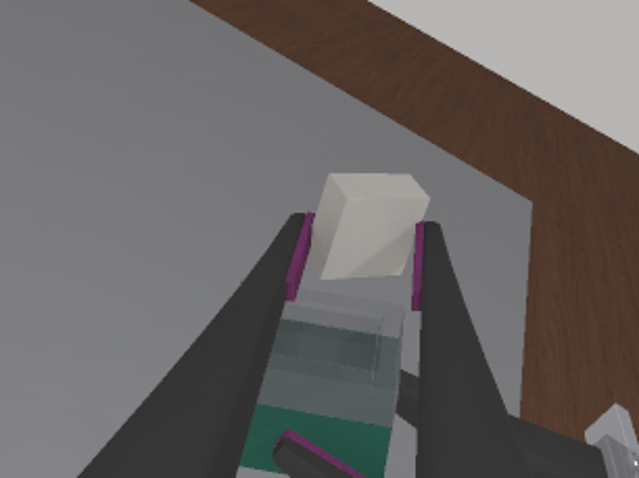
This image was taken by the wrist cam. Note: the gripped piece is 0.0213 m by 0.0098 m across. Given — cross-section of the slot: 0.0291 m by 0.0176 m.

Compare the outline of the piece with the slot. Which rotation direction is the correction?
Clockwise

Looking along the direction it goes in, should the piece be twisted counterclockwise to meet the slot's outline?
No.

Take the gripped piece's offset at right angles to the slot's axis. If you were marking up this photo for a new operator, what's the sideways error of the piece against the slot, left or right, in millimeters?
Right, 7 mm

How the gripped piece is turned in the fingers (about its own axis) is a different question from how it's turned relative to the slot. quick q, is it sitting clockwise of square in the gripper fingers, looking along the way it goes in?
no

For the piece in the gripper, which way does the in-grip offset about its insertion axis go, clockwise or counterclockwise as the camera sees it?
counterclockwise

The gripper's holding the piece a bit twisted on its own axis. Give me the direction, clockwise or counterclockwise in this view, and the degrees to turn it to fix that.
Clockwise, 32°

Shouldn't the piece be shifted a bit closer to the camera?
Yes

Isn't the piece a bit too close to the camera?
No

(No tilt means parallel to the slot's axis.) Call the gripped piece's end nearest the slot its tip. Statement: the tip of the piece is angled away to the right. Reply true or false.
false

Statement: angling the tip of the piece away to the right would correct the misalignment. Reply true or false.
true
